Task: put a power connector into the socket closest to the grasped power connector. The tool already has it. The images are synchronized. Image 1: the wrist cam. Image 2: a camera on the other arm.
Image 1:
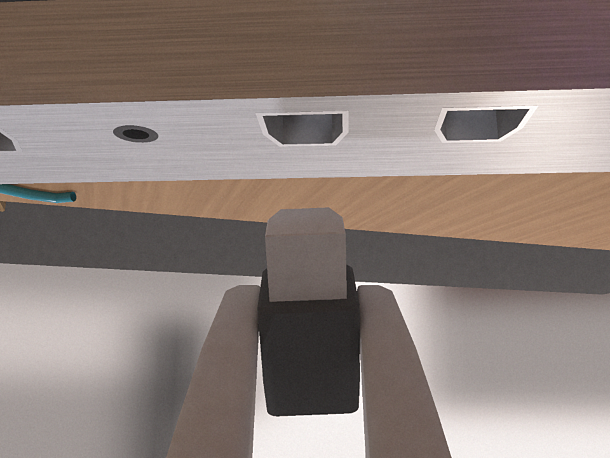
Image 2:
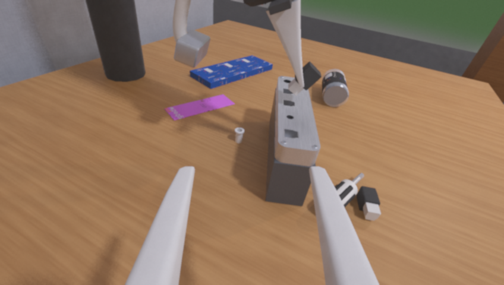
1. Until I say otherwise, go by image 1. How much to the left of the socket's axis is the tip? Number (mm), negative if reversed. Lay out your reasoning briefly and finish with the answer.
Tip at (305, 220), socket at (304, 129)
Gap along the axis ≈ 16.6 mm
Pushed straight in, it lands at (305, 129)
Its miss has a component of 0.2 px right
Scale that way ≈ 5.61 px/mm
Offset = 0.2 / 5.61 = 0.0 mm
=> 0.0

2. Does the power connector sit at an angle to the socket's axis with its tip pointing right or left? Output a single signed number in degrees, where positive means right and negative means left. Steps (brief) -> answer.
Tip at (305, 220)
30 mm back along its center line: (311, 368)
If it were straight, that would be at (304, 402)
The difference has a component of 7.3 px right
At about 5.73 px/mm, that's 7.3 / 5.73 = 1.3 mm
Its rear end leans asin(1.3 / 30) = 2° that way, so its tip points left
=> -2

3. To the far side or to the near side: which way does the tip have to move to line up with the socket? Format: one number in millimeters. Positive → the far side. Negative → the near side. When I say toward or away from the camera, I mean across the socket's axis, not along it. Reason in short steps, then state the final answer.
Image 1: tip at (305, 220), socket at (304, 129)
Image 2: tip at (292, 90), socket at (289, 103)
Let g be the gap along the axis, d the offset away from image 1's camera, and s the offset to the right in image 1
s ≈ 0.0 mm
In image 1 it looks 15.3 mm out along the axis: 0.92 g + 0.39 d = 15.3
In image 2 it looks 0.0 mm across the axis (right is positive): 1.0 d - 0.07 s = 0.0
Solving: g = 16.6 mm, d = 0.0 mm
=> 0.0

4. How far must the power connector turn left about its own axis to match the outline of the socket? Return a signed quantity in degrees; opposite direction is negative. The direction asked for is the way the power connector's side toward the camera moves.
4

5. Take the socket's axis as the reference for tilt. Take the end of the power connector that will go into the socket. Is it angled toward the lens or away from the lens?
Toward the lens

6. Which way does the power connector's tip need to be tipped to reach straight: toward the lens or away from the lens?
Away from the lens, by 35°.
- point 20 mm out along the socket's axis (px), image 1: (304, 239)
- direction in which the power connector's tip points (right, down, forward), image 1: [-0.04, -0.93, -0.36]
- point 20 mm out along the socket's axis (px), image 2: (292, 87)
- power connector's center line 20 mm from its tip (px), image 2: (305, 77)
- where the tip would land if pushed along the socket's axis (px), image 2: (289, 103)
